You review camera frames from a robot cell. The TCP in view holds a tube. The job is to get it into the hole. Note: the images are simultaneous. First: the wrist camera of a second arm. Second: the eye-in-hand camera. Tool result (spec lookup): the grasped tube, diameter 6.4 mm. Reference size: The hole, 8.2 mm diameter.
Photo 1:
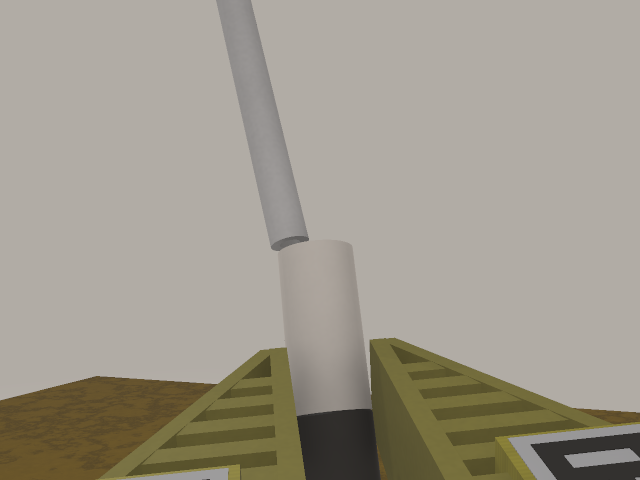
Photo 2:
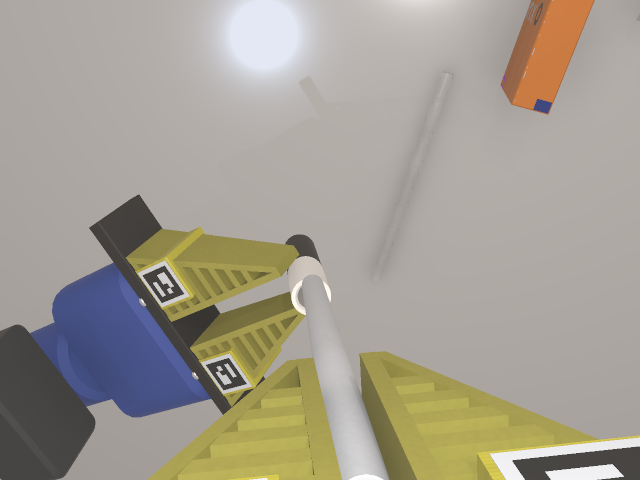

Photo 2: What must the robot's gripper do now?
Tilt the tube's back end 8° away from the viewer, pivoting on its tip. Move the tube 1.2 mm to the left and 4.3 mm away from the viewer. Then push it straight in.
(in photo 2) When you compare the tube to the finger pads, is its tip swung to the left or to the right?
Right
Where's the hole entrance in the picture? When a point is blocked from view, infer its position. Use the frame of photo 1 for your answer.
(315, 251)
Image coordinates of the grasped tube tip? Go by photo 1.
(290, 243)
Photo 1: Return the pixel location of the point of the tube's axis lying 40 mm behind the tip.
(243, 41)
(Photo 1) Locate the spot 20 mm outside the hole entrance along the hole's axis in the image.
(303, 138)
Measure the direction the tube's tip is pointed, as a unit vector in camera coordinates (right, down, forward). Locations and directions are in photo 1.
[0.23, 0.92, -0.32]
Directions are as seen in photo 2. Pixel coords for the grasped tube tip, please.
(312, 284)
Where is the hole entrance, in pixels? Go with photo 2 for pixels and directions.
(311, 296)
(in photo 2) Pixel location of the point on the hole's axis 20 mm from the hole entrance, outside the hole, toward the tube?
(317, 320)
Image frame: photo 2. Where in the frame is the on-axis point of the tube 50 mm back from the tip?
(322, 325)
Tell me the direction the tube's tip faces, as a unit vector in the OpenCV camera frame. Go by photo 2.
[-0.05, -0.11, 0.99]
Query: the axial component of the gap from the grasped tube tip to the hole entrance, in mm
2.4 mm
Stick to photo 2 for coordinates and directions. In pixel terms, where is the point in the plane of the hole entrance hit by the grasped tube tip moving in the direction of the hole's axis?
(311, 282)
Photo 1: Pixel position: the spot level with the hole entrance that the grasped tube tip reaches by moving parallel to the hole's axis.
(291, 257)
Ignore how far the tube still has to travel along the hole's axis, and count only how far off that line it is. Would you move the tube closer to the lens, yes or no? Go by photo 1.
Yes
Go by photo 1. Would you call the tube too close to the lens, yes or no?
No
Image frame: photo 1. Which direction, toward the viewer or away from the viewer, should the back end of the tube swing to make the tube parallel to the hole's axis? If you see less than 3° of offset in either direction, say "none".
none
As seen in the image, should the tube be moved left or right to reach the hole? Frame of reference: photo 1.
Right
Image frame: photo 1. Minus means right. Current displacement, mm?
3.9 mm
